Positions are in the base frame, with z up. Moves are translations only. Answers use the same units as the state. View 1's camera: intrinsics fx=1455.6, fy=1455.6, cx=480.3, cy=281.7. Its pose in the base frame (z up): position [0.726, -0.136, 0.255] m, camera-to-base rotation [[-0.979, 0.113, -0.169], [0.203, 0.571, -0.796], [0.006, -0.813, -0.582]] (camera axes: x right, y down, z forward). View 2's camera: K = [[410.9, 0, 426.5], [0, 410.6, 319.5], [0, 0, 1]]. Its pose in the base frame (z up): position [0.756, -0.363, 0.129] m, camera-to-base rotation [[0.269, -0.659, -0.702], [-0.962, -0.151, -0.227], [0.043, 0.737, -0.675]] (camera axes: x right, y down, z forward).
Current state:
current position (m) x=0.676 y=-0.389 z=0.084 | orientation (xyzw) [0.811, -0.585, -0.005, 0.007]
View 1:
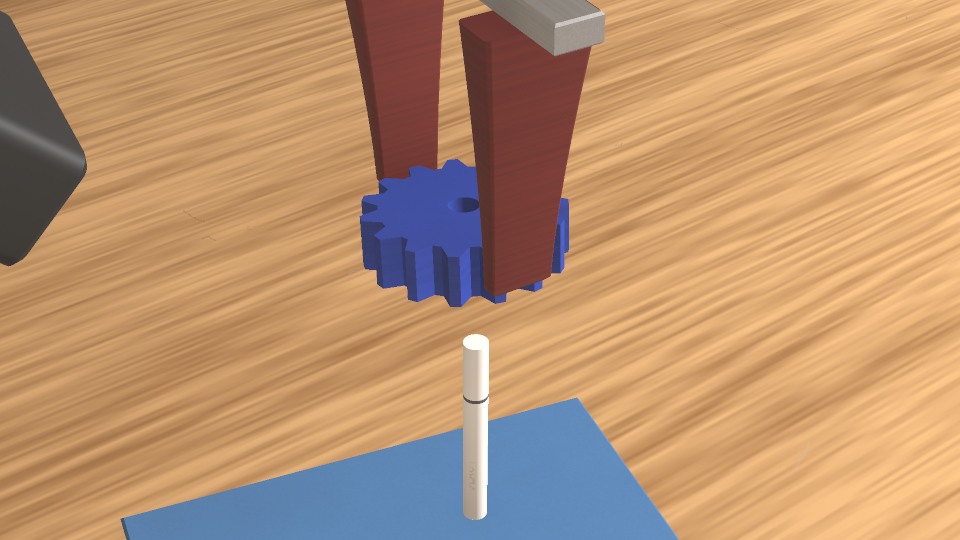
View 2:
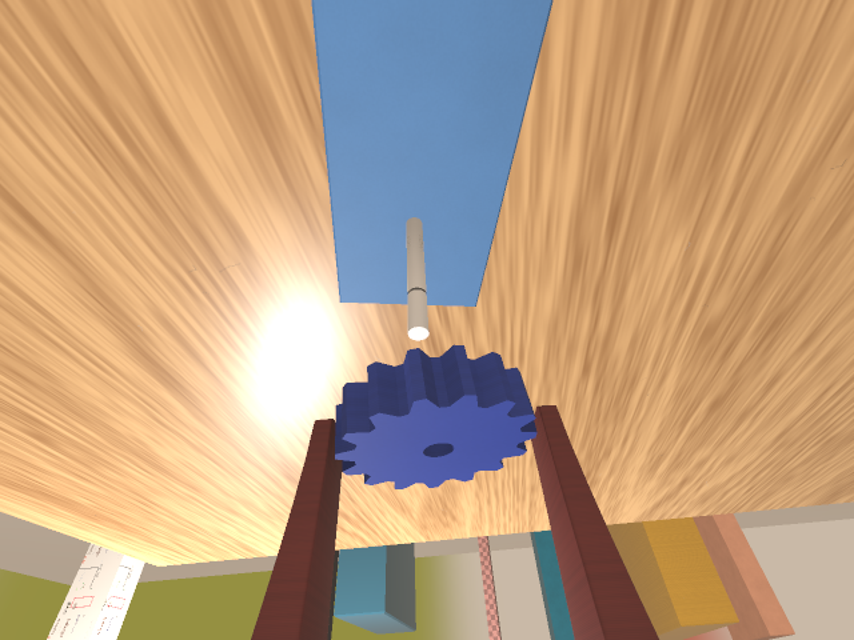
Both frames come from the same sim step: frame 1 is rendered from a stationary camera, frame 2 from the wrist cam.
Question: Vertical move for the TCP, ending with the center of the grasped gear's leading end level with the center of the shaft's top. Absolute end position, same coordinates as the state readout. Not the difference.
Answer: x=0.676 y=-0.389 z=0.061
